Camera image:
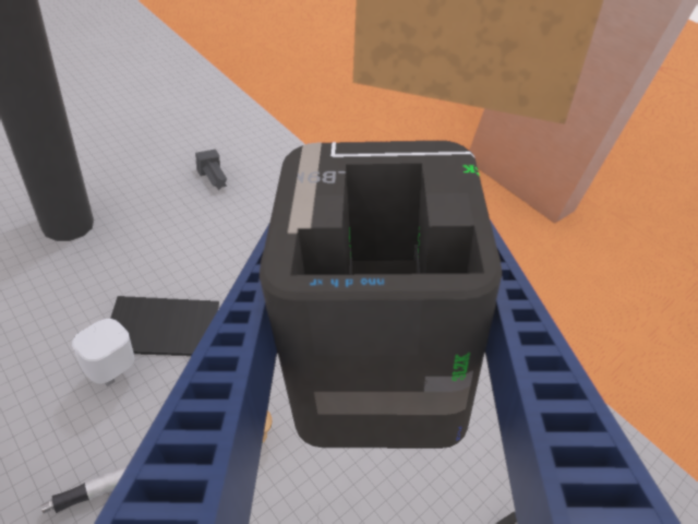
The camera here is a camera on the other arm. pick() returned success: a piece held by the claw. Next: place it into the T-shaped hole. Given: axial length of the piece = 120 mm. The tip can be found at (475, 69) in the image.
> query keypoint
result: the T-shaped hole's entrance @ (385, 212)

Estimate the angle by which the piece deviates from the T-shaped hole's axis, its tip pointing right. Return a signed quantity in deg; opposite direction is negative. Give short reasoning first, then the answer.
Tip at (475, 69)
10 mm back along its center line: (487, 6)
If it were straight, that would be at (483, 8)
The difference has a component of 4.6 px right
At about 6.36 px/mm, that's 4.6 / 6.36 = 0.7 mm
Its back end leans asin(0.7 / 10) = 4° that way, so its tip points left
Answer: -4
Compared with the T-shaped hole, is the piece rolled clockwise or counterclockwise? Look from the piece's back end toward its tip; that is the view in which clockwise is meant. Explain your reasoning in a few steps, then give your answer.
Across its tip, its midline runs from (386, 53) to (573, 86)
Matched to the T-shaped hole, that would run from (381, 64) to (569, 74)
So it's rolled about 21° clockwise
Answer: clockwise
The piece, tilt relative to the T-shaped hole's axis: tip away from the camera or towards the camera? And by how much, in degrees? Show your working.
If it were straight, the piece would be seen about 65° from end-on
It's seen about 72° from end-on
Its back end leans 72 - 65 = 7° away from the camera, so its tip points towards the camera
Answer: towards, 7°
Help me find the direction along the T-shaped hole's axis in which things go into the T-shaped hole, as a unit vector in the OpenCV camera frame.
[0.04, 0.71, 0.70]
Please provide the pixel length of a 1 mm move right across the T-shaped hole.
4.6
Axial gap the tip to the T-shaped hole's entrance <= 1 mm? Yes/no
no
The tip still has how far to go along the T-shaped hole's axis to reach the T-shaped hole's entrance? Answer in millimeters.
32.1 mm
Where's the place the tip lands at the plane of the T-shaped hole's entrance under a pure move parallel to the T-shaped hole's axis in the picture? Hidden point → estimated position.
(458, 213)
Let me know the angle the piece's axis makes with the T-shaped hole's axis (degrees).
7°
